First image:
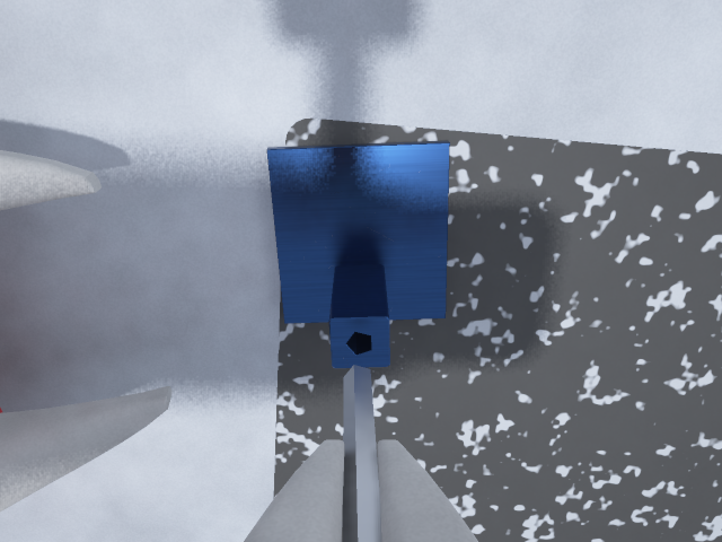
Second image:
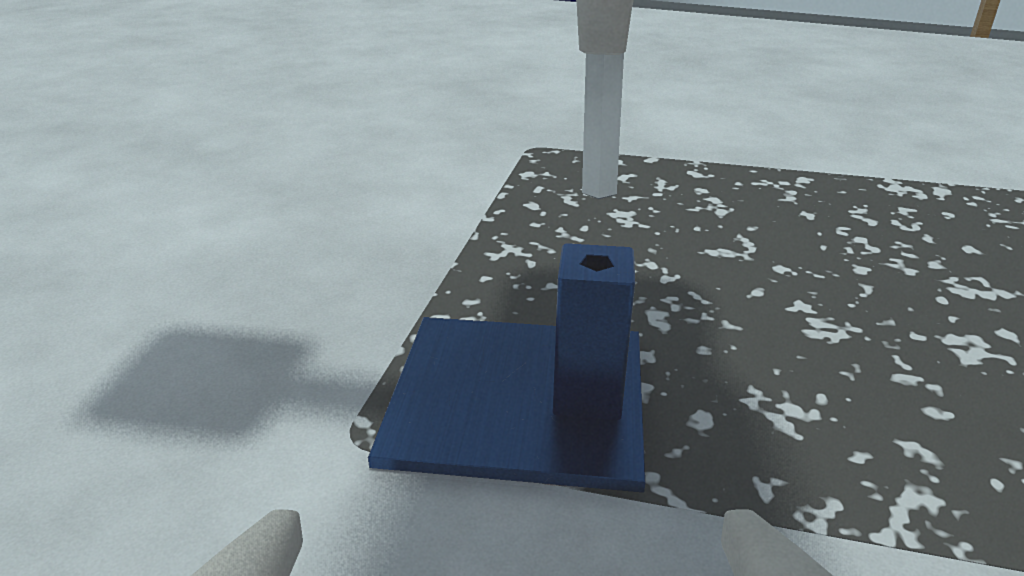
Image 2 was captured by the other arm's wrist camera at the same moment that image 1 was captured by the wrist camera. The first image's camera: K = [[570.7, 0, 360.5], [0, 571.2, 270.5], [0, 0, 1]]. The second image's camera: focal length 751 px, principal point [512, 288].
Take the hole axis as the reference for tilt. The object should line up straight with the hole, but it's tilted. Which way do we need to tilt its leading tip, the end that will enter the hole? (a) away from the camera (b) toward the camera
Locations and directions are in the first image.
b

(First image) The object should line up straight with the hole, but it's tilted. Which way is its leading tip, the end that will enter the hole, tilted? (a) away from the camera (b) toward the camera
a
